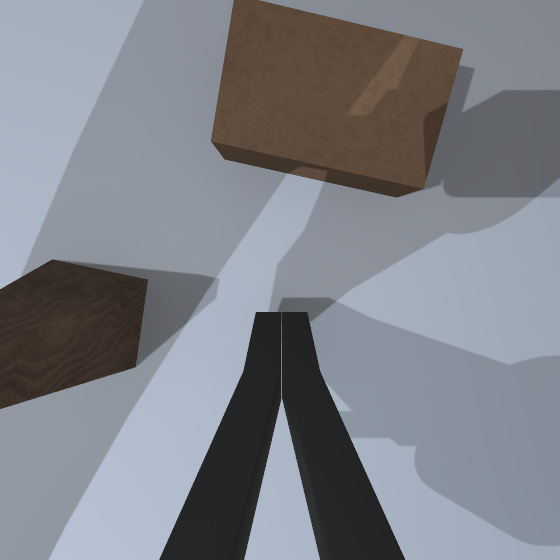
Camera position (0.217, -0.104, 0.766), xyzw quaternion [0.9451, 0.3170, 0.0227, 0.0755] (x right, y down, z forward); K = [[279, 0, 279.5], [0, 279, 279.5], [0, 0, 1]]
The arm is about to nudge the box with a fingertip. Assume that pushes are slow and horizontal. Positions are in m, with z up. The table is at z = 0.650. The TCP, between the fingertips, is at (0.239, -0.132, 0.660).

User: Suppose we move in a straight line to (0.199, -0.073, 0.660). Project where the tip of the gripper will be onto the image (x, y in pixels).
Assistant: (292, 135)

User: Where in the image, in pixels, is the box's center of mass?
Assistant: (328, 111)

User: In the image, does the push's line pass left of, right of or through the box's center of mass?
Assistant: Left of it

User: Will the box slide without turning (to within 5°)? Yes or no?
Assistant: No

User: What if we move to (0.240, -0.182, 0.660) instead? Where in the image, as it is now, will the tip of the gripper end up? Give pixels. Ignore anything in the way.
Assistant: (210, 420)
